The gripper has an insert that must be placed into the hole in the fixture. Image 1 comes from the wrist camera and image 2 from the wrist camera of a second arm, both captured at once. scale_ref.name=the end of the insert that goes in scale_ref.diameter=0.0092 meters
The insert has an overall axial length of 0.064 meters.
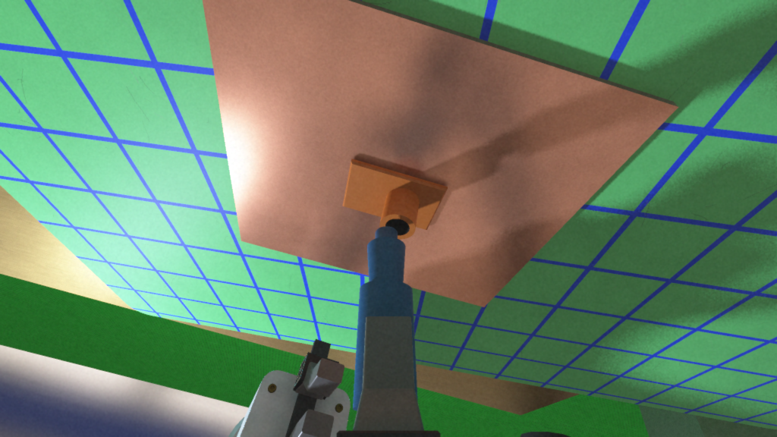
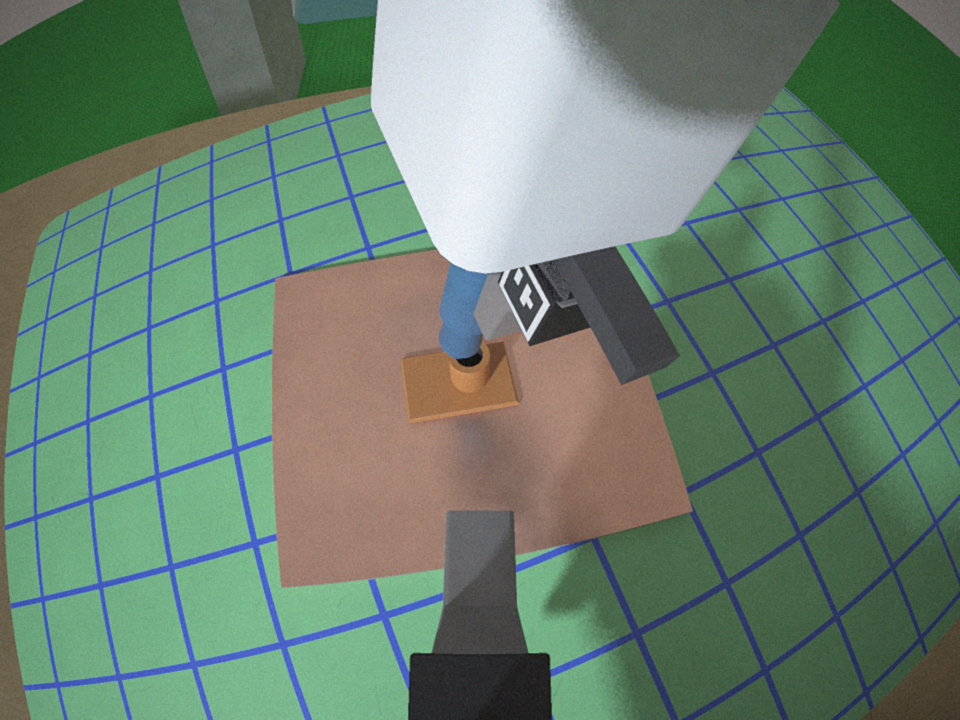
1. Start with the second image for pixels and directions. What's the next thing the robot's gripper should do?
Swing the insert's back end 11° left and 3° farther from the camera, pivoting on its tip. Move the insert 4.3 mm right. Then push it straight in.
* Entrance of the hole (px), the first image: [397, 227]
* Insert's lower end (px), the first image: [386, 232]
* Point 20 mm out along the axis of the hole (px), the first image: [390, 264]
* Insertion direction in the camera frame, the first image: [0.16, -0.71, 0.69]
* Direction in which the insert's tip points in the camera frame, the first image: [0.00, -0.79, 0.61]
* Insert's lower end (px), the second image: [457, 347]
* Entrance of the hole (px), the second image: [469, 354]
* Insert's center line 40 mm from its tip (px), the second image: [477, 287]
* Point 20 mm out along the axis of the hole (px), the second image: [467, 326]
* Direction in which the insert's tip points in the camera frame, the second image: [-0.19, 0.43, 0.88]
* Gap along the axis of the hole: 5.2 mm
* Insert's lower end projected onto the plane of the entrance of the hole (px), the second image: [457, 354]
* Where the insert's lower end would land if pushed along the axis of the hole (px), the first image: [388, 223]
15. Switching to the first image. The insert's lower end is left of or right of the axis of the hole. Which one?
Left
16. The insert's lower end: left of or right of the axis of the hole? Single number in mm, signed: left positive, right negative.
+4.1
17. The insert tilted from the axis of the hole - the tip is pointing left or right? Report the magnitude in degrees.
Left, 10°
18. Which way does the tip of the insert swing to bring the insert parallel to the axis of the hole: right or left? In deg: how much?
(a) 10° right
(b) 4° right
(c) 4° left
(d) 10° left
a
